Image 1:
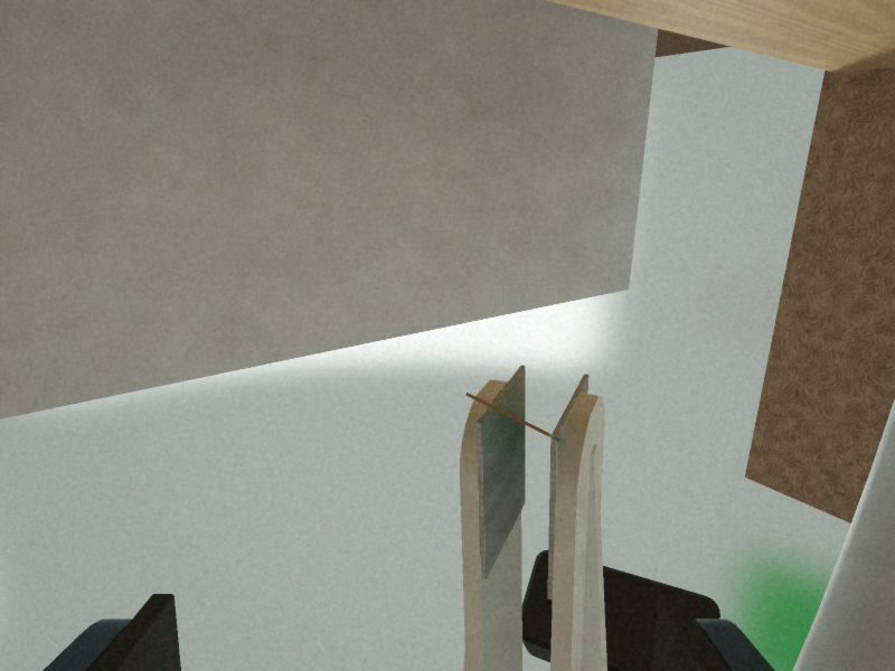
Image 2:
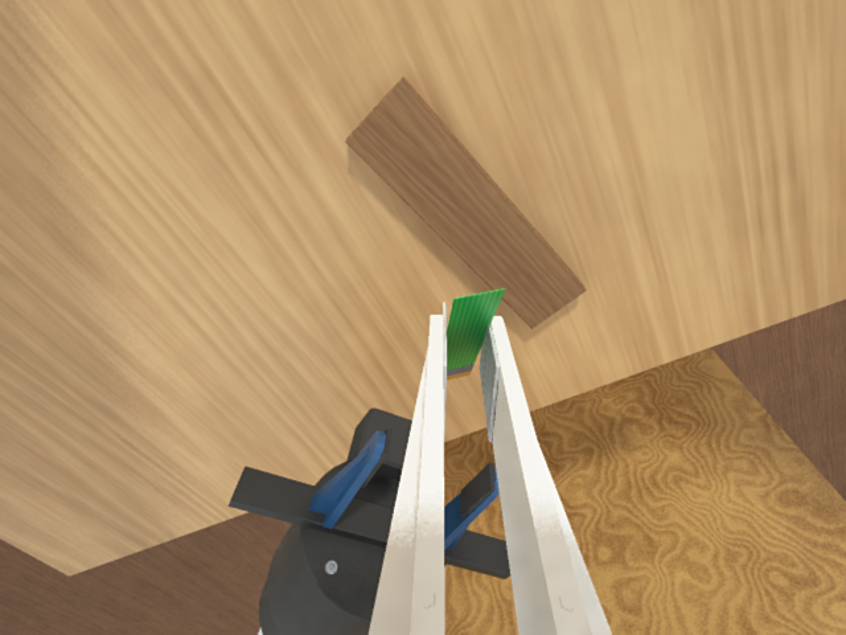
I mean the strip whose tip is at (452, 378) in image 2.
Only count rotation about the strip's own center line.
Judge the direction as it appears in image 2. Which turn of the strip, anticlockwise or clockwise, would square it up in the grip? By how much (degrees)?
16° clockwise
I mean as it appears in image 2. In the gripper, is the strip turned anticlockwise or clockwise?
anticlockwise
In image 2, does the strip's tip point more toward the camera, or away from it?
away
